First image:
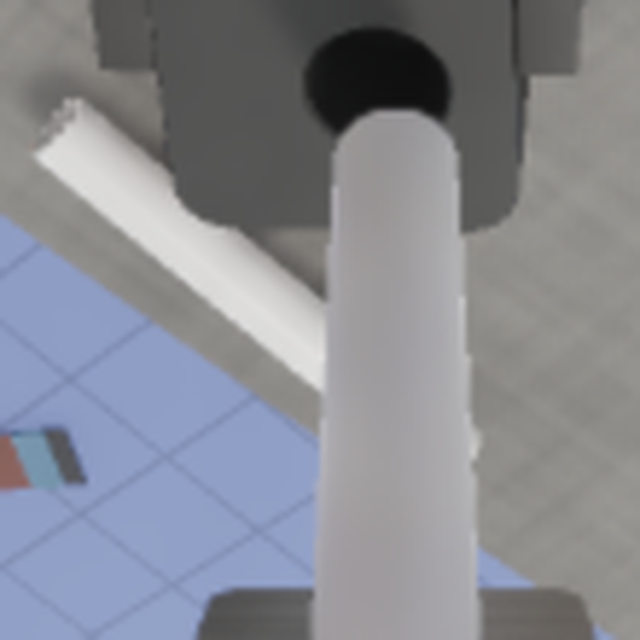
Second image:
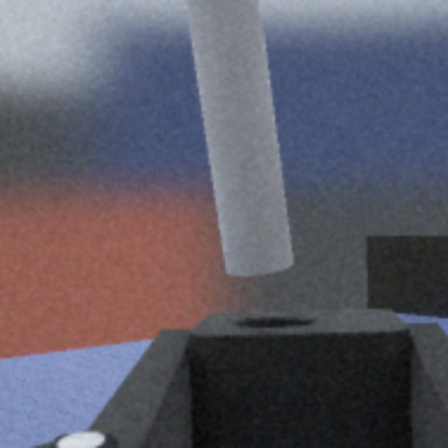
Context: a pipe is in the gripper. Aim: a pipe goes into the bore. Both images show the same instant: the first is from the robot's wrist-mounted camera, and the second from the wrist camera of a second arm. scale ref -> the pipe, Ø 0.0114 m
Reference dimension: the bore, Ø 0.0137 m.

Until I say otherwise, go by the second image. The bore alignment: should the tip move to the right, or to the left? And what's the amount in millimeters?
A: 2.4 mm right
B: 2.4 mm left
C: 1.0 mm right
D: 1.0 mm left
A

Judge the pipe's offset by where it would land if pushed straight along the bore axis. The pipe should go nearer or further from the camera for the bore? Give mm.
Nearer, 2.0 mm.

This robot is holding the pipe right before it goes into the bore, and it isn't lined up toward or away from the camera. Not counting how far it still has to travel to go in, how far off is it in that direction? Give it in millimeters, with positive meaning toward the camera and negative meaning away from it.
-2.0 mm

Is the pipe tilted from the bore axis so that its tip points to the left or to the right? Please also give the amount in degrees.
6° right

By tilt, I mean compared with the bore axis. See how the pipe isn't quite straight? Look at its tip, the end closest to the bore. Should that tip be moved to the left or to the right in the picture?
Left

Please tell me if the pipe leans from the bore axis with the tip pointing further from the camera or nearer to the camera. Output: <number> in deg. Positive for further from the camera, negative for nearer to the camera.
10

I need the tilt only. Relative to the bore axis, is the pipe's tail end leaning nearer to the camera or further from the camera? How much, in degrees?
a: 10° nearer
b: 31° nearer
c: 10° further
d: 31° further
a
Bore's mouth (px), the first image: (377, 91)
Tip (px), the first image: (395, 164)
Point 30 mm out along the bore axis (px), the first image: (342, 290)
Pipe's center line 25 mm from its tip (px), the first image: (395, 296)
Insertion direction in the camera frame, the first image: [0.09, -0.54, 0.83]
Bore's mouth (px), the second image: (275, 321)
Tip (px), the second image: (259, 267)
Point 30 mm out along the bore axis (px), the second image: (271, 142)
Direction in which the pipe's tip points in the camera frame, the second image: [0.12, 0.97, 0.23]
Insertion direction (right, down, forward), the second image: [0.02, 1.00, 0.06]
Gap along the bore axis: 9.2 mm
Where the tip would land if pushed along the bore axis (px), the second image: (261, 320)
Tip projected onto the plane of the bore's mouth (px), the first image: (404, 107)
